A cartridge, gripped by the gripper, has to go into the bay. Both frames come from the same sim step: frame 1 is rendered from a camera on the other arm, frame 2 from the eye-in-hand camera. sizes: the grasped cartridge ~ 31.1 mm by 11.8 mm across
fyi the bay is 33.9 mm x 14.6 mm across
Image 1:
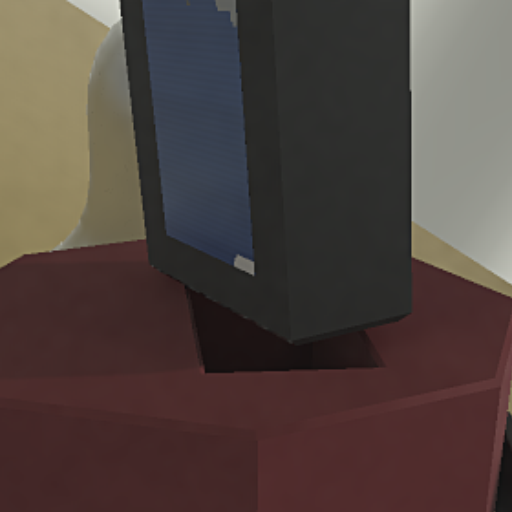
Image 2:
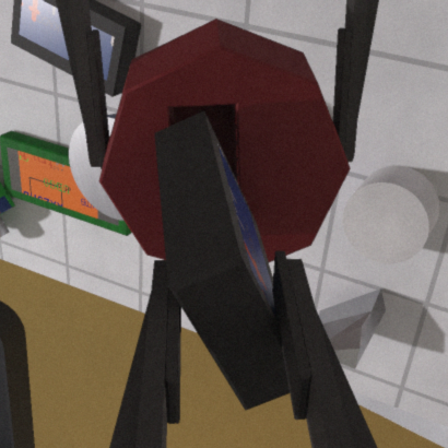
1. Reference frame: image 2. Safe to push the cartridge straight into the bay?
No. Swing the cartridge's back end 4° left, pivoting on its tip. Roll it 21° clockwise, as seen from its back end. Then slide it straight in.
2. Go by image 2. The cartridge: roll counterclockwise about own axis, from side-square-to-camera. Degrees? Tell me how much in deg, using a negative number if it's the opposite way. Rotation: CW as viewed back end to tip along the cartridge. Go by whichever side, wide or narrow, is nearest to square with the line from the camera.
13
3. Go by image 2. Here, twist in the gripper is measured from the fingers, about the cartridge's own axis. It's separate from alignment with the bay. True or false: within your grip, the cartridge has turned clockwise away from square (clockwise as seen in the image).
False
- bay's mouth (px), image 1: (268, 305)
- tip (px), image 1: (267, 294)
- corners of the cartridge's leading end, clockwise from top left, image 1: (160, 271), (246, 254), (398, 321), (295, 345)
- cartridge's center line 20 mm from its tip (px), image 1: (253, 72)
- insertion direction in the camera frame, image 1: [0.00, 0.89, 0.46]
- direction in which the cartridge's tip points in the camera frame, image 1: [0.07, 0.89, 0.44]
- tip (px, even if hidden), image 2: (207, 178)
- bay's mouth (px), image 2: (207, 177)
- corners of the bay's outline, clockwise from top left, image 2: (168, 108), (236, 104), (240, 238), (181, 241)
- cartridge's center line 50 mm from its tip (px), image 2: (237, 313)
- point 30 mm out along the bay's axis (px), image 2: (210, 245)
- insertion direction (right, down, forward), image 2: [-0.08, -0.58, 0.81]
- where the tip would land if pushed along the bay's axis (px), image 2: (207, 176)
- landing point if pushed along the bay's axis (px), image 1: (267, 306)
